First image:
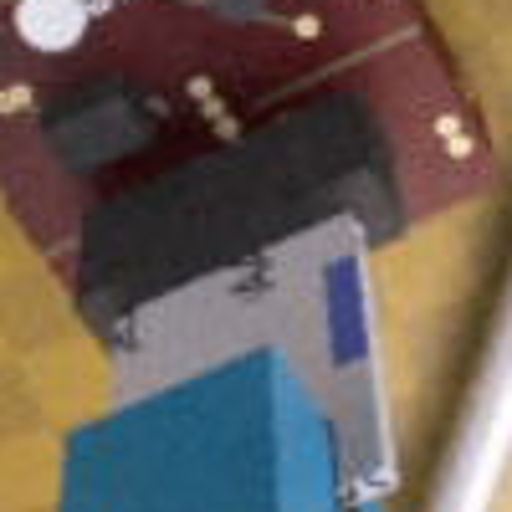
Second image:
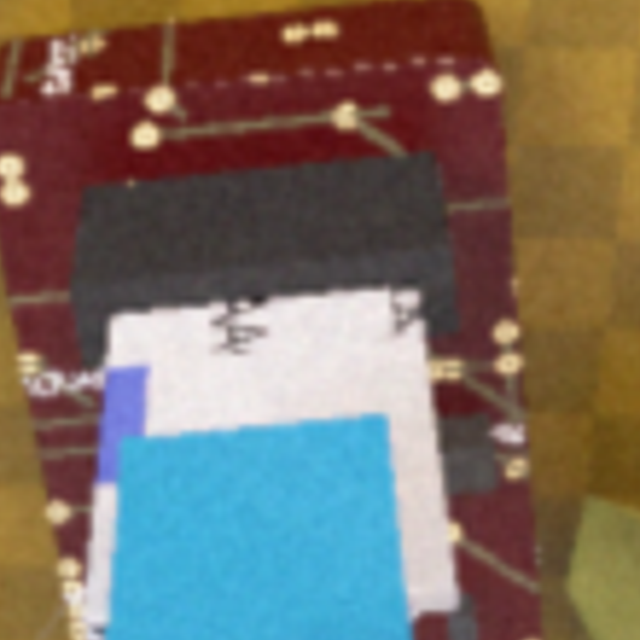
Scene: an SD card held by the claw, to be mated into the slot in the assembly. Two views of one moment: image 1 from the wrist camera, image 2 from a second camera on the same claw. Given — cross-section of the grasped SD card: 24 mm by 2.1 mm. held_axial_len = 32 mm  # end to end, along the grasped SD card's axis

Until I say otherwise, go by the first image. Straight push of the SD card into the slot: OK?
Yes. It's lined up and straight, so push it straight in.
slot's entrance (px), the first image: [237, 270]
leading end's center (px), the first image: [238, 271]
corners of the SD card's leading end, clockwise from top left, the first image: [116, 316], [351, 208], [362, 225], [127, 332]
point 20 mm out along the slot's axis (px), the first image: [241, 424]
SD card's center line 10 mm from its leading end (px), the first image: [239, 344]
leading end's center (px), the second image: [265, 311]
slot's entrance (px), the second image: [265, 309]
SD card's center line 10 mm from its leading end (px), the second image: [266, 393]
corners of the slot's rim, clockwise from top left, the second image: [110, 312], [417, 282], [419, 307], [114, 337]
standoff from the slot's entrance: 0.2 mm
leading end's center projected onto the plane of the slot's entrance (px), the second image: [265, 309]
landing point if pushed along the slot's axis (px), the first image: [237, 270]
